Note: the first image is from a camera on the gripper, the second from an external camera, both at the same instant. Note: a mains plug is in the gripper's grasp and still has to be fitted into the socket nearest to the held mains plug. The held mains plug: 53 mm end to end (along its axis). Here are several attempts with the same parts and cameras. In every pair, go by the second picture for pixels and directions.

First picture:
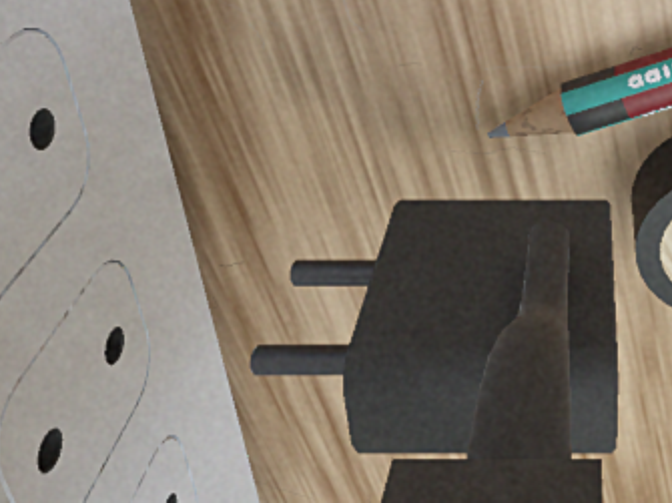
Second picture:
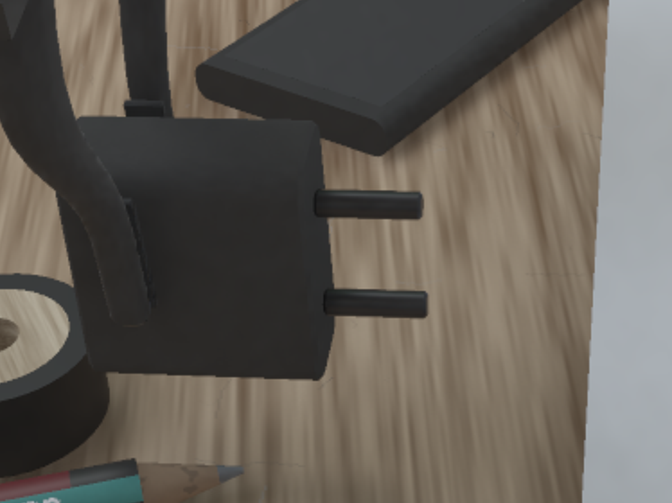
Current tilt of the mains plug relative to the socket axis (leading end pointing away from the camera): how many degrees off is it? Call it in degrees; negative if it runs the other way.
0

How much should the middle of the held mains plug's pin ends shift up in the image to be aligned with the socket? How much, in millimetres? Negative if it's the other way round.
11.8

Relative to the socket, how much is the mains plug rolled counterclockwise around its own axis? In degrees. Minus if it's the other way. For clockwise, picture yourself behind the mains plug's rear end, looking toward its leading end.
-2

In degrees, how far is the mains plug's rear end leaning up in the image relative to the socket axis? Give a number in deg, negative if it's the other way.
0

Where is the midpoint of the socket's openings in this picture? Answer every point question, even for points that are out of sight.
x=604, y=183

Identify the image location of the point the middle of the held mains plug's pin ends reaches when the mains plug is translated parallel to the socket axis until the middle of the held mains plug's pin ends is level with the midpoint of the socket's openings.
x=602, y=261

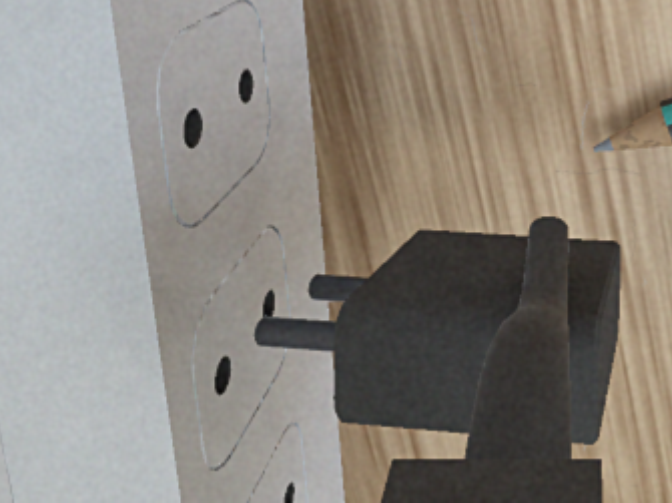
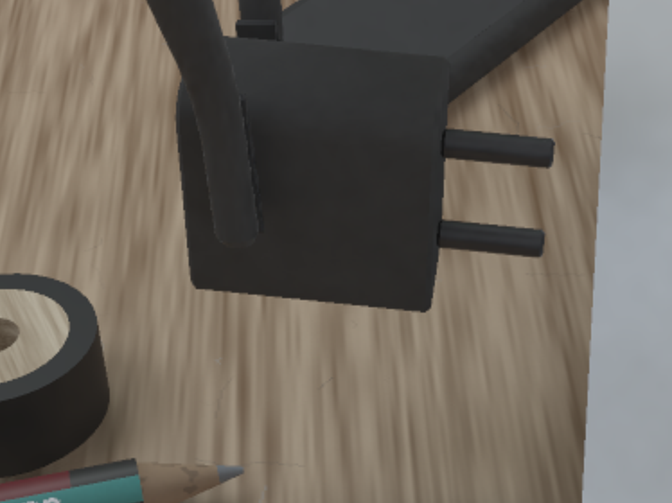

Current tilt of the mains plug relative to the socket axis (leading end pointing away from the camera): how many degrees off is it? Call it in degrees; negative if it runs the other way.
3

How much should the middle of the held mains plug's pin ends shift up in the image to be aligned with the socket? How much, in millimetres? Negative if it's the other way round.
2.7

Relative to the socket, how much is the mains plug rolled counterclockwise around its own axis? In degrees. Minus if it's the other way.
-11

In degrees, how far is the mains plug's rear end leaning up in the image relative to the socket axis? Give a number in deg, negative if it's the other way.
4

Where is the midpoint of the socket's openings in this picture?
x=604, y=183

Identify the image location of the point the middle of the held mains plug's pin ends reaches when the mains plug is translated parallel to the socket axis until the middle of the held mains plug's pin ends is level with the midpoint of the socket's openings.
x=603, y=201
